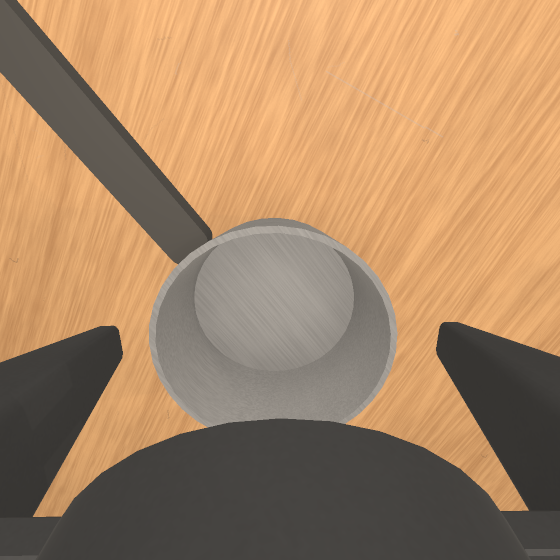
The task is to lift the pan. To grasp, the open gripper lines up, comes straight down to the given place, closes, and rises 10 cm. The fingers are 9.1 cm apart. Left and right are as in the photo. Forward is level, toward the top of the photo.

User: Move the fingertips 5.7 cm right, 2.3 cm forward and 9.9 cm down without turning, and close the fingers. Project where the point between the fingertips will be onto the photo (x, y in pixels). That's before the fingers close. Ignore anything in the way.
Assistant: (387, 206)

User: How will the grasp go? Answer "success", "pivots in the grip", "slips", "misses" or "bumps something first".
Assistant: bumps something first

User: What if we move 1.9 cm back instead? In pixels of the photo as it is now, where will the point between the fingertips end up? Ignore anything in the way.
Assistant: (279, 394)

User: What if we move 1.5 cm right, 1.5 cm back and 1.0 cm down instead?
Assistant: (325, 364)

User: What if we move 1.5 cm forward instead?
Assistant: (279, 291)

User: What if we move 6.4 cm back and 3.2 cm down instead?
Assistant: (279, 431)
